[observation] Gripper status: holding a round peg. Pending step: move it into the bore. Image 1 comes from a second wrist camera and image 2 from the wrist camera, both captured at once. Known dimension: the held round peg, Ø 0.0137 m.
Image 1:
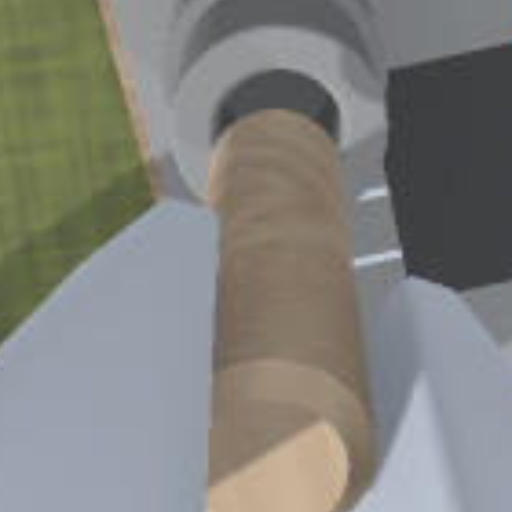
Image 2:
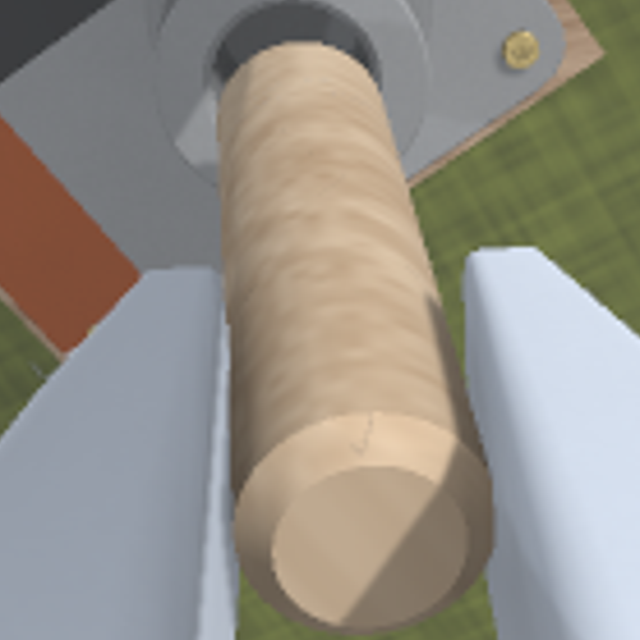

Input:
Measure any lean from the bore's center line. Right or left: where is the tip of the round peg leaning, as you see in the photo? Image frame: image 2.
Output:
left
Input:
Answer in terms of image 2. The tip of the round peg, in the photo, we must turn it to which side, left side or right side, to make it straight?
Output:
right
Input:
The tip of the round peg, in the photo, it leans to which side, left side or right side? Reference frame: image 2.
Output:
left
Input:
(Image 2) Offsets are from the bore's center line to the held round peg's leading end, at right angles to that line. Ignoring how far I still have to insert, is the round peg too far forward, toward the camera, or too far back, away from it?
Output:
It's too far forward.
